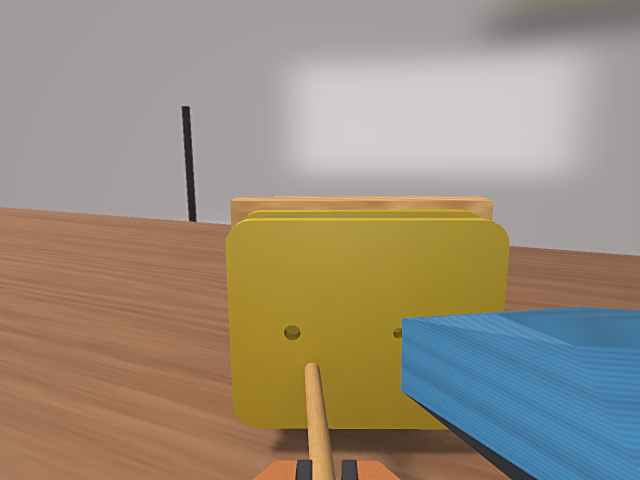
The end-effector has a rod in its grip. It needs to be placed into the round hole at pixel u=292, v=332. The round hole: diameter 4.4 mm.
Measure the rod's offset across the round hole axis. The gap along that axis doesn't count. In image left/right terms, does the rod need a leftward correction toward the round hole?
Yes
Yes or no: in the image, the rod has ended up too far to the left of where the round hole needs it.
No
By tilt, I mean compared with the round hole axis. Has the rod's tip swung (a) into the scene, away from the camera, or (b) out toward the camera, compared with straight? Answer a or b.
a
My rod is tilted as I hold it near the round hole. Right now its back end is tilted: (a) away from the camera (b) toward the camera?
b
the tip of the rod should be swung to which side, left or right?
right
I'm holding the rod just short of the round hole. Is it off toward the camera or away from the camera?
It's off away from the camera.
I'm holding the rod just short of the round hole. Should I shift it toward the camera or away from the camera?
I should shift it toward the camera.
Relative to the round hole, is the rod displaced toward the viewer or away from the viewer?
Away from the viewer
